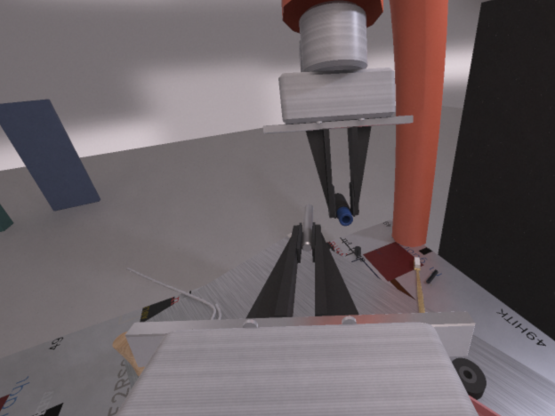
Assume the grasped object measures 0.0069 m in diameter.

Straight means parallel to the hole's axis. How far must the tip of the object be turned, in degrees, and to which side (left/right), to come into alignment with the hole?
5 degrees, left
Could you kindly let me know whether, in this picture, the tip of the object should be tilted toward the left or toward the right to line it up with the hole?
The tip should be tilted toward the left.
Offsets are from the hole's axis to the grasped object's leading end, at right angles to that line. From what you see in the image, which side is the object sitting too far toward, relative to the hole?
The left
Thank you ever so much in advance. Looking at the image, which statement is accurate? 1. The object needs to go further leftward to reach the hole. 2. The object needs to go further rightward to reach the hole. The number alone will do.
2
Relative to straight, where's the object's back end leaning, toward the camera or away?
It's leaning toward the camera.
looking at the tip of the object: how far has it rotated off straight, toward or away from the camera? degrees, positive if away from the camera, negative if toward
+3°
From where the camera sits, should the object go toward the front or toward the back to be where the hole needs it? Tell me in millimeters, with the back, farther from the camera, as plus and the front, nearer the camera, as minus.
+22.5 mm
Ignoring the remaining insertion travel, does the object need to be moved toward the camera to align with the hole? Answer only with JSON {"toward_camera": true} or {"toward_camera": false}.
{"toward_camera": false}
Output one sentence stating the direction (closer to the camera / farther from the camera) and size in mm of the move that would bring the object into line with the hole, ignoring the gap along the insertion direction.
Move it 22.5 mm farther from the camera.
